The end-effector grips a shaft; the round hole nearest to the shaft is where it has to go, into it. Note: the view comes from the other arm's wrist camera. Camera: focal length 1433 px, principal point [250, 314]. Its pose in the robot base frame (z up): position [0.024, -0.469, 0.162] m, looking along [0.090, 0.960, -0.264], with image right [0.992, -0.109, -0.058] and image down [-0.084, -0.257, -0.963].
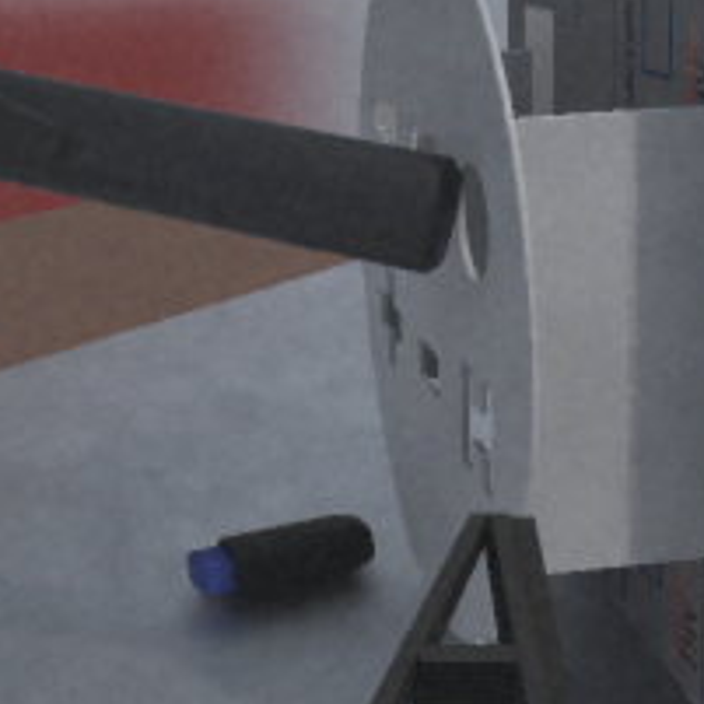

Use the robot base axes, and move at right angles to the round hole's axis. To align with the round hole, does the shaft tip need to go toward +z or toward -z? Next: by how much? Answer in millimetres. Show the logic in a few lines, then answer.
Move toward the bottom of the picture ≈ 1.2 mm, along [0.00, -0.21, -0.98]
Move further from the camera ≈ 4.7 mm, along [0.00, 0.98, -0.21]
z: 1.2 × -0.98 + 4.7 × -0.21 = -2.2 mm
So: 2.2 mm -z

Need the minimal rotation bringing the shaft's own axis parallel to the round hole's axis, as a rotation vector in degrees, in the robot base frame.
[0, -12, 23]

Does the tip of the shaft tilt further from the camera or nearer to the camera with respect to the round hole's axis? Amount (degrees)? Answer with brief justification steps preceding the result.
If it were straight, the shaft would be seen about 77° from end-on
It's seen about 97° from end-on
Its back end leans 97 - 77 = 20° further from the camera, so its tip points nearer to the camera
So: 20 deg nearer

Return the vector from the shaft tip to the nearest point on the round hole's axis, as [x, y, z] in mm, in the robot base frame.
[0.0, 4.4, -2.1]

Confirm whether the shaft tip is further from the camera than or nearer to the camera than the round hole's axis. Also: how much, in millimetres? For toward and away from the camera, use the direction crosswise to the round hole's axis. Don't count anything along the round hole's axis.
Can't tell exactly from this view: probably between 12.0 mm nearer and 0.0 mm. I'd look again from closer, or from another side.

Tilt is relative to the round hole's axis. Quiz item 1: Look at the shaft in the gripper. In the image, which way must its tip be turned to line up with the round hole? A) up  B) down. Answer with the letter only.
A

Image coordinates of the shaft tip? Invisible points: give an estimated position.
[449, 218]

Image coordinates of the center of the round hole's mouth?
[472, 222]

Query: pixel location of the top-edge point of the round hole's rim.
[468, 162]

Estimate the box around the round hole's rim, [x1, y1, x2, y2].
[457, 162, 488, 282]

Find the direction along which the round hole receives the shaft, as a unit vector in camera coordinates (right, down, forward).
[0.99, -0.08, 0.09]

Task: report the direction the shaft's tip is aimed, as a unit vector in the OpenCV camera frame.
[0.94, 0.22, -0.25]

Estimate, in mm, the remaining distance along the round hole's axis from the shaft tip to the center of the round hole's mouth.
5.6 mm

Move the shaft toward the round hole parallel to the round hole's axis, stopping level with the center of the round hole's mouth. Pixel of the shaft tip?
[478, 215]
